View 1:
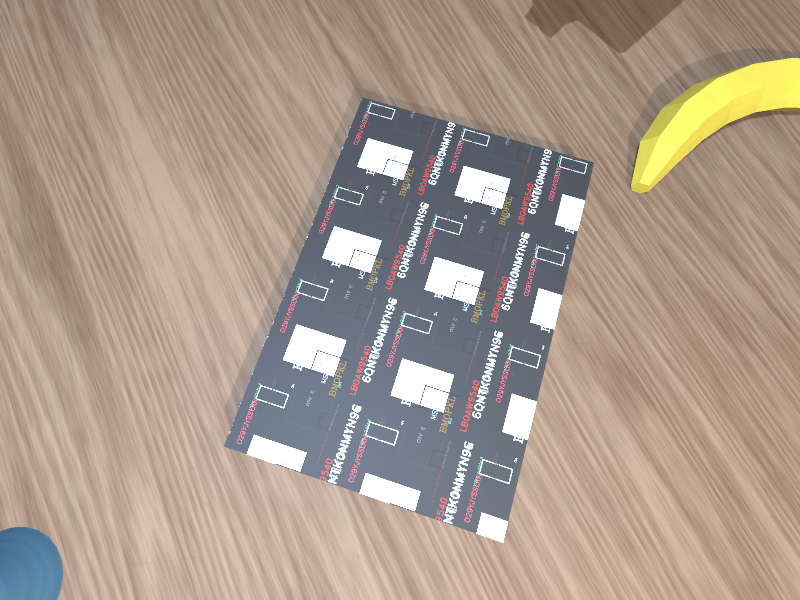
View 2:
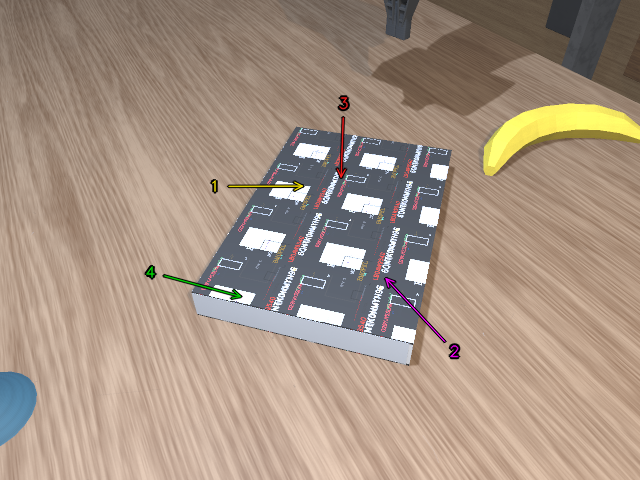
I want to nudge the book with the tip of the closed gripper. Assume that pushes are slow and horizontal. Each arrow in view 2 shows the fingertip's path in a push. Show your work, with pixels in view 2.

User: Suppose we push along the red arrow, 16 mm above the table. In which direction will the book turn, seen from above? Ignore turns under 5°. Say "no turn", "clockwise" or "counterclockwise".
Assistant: Center of mass: (341, 221)
Path: (343, 117) to (341, 177)
Looking along the push, its line passes 1 mm right of the center of mass.
That leaves almost no lever to turn it.
Answer: no turn
